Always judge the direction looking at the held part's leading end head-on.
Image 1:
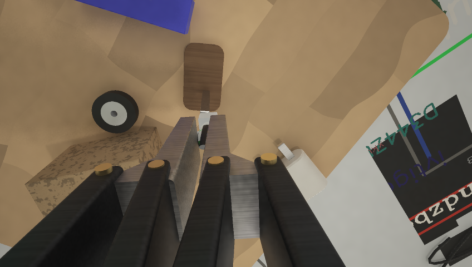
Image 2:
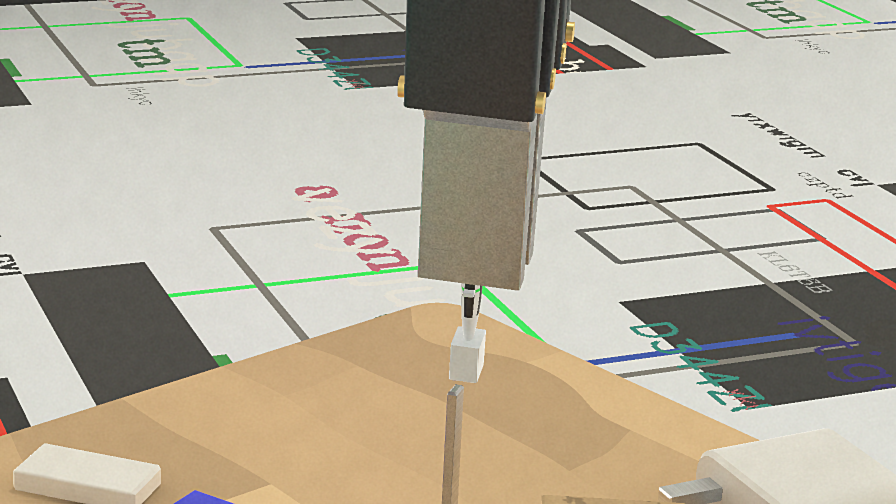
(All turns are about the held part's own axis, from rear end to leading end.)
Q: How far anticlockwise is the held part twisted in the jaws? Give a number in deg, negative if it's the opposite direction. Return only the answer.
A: 0
